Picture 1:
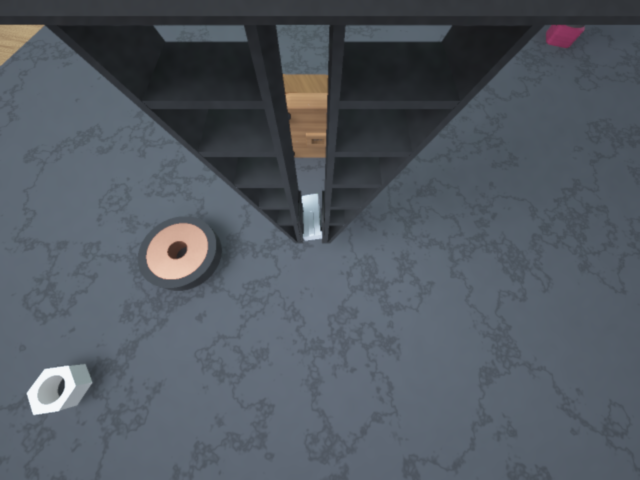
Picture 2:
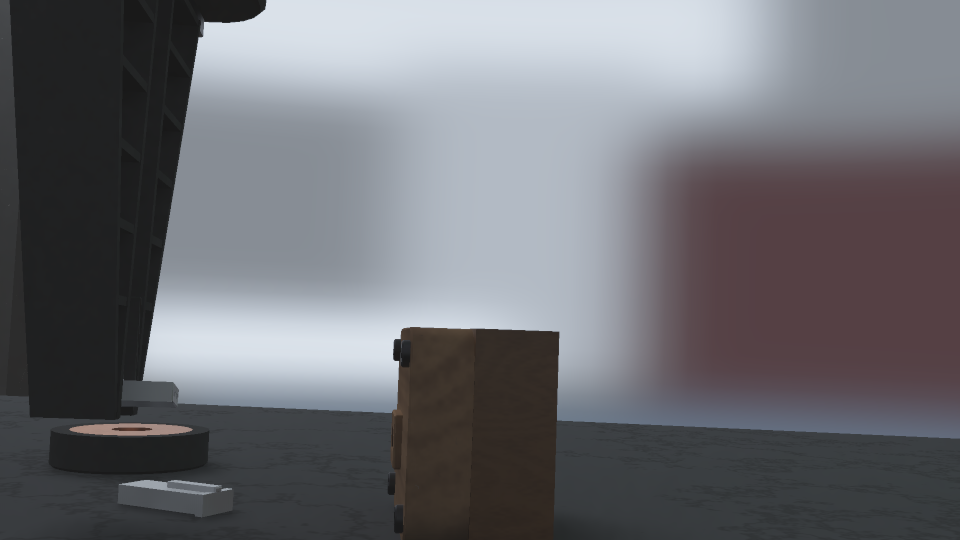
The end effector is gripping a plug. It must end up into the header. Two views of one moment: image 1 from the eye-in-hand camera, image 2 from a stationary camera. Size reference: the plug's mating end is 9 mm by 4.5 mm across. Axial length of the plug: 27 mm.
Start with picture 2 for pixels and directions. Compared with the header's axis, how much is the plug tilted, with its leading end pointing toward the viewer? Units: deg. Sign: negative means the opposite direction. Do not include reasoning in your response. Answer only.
-3

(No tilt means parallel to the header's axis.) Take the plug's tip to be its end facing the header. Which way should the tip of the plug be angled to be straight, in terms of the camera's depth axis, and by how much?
Toward the camera, 3°

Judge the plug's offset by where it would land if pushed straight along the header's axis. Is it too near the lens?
No

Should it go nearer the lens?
Yes

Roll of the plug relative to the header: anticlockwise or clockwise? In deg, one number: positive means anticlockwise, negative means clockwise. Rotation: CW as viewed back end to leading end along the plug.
13

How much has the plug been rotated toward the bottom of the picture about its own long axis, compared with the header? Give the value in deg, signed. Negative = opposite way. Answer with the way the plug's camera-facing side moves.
-13

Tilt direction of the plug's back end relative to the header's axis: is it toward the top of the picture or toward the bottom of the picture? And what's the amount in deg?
0°

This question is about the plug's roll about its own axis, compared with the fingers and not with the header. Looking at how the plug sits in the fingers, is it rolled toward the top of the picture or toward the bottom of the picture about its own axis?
Up
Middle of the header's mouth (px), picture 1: [318, 141]
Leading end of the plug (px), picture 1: [310, 196]
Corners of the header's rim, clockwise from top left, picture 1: [311, 139], [324, 139], [324, 144], [311, 144]
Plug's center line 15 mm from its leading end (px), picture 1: [312, 219]
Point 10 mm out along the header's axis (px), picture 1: [318, 153]
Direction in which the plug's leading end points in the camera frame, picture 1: [-0.06, -0.93, 0.37]
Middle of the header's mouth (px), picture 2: [392, 438]
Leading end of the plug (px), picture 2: [175, 395]
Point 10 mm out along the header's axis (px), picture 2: [348, 437]
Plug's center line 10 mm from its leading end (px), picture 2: [130, 393]
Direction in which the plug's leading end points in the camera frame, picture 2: [0.98, 0.05, 0.17]
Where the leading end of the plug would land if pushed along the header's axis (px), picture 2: [393, 401]
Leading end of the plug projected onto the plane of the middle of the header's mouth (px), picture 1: [310, 132]

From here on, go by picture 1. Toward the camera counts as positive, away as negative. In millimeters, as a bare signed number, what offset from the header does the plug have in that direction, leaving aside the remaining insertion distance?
8.2

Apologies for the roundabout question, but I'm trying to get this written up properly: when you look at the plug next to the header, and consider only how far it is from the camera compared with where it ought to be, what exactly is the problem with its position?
It's too close to the camera
